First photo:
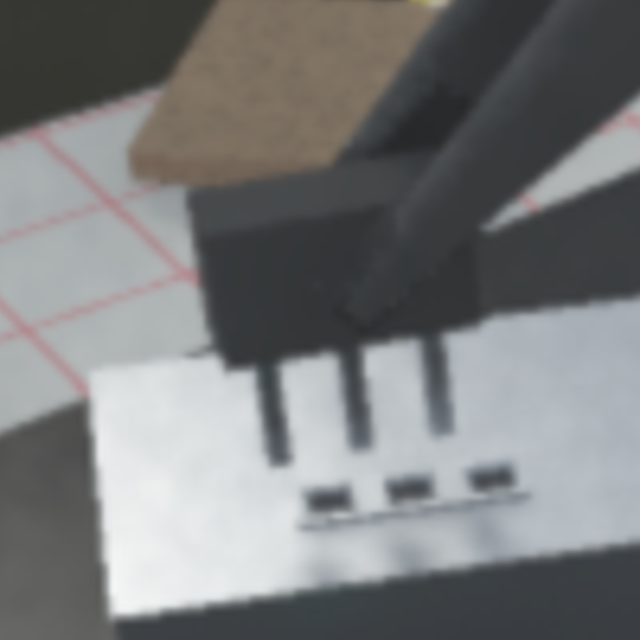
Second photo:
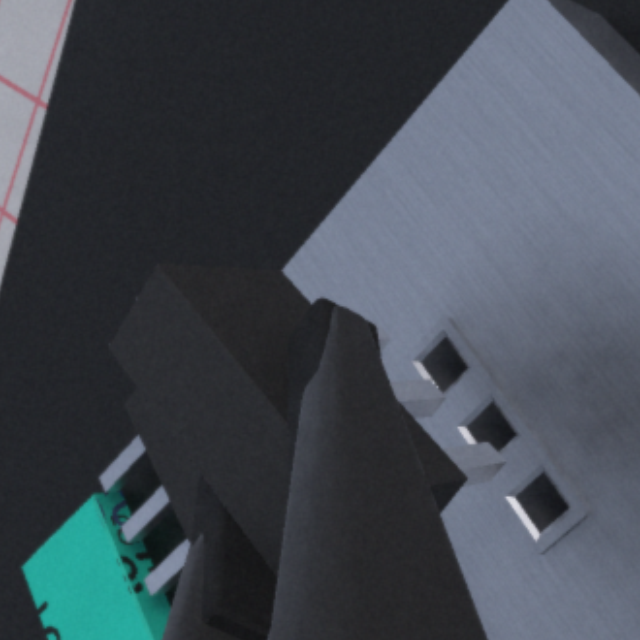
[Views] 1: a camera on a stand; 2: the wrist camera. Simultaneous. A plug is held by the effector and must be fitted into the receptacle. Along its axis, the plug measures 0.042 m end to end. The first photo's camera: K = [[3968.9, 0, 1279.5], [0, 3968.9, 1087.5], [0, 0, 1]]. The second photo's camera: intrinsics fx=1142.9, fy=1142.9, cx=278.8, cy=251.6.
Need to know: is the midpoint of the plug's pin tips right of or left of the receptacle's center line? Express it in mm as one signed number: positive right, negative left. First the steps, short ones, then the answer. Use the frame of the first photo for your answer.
Leading end at (360, 444), receptacle at (410, 488)
Gap along the axis ≈ 8.5 mm
Pushed straight in, it lands at (369, 493)
Its miss has a component of 41.3 px left
Scale that way ≈ 6.87 px/mm
Offset = 41.3 / 6.87 = 6.0 mm
So: -6.0
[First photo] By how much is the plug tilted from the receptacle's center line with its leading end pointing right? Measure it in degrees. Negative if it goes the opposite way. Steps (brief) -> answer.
Leading end at (360, 444)
30 mm back along its center line: (336, 266)
If it were straight, that would be at (329, 266)
The difference has a component of 6.8 px right
At about 7.2 px/mm, that's 6.8 / 7.2 = 0.9 mm
Its tail end leans asin(0.9 / 30) = 2° that way, so its leading end points left
So: -2
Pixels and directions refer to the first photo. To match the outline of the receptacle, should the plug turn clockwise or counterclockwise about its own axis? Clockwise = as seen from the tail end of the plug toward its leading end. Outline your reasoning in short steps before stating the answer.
Across its leading end, its midline runs from (266, 462) to (453, 427)
Matched to the receptacle, that would run from (264, 455) to (455, 434)
So it's rolled about 8° counterclockwise
So: clockwise
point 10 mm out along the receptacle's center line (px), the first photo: (400, 431)
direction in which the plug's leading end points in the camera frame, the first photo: [-0.04, 0.73, 0.68]
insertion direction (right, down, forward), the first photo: [-0.01, 0.73, 0.68]
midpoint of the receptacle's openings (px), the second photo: (488, 431)
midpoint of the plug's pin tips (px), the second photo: (430, 397)
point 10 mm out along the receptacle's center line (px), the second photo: (448, 434)
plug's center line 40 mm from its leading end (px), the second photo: (229, 415)
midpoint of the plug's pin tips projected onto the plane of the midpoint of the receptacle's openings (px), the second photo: (465, 396)
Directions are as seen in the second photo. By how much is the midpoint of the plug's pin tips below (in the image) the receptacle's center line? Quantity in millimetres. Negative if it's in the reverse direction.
-5.0
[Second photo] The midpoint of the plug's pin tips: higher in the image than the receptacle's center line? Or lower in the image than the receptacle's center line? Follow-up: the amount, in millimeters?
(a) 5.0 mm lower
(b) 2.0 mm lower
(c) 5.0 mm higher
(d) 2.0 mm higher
c
